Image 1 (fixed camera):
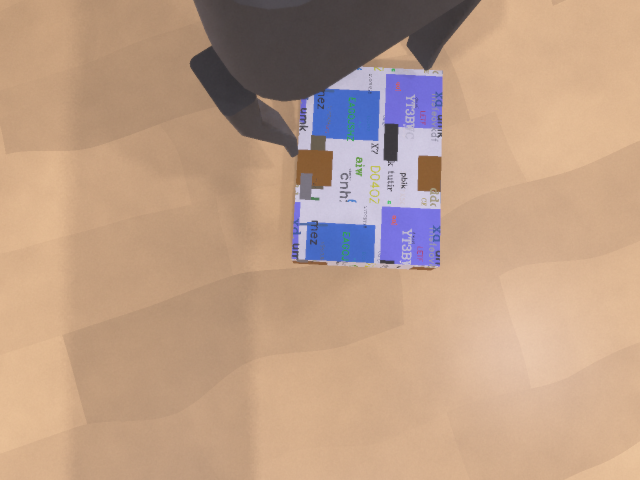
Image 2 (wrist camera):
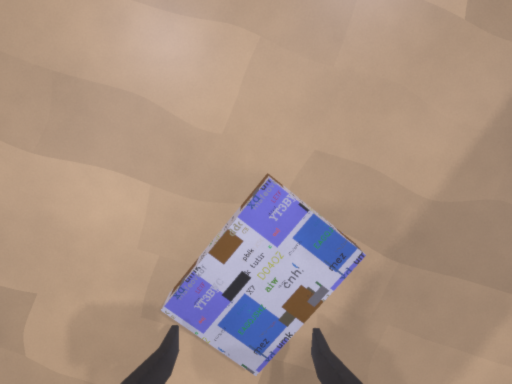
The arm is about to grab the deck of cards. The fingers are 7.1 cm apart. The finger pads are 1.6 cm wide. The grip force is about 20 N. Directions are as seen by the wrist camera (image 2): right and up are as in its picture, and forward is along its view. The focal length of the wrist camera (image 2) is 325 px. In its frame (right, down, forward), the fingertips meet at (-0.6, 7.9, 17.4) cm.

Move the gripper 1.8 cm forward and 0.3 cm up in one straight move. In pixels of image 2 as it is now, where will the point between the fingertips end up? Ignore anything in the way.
(246, 320)

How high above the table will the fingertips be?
1.4 cm

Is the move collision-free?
No
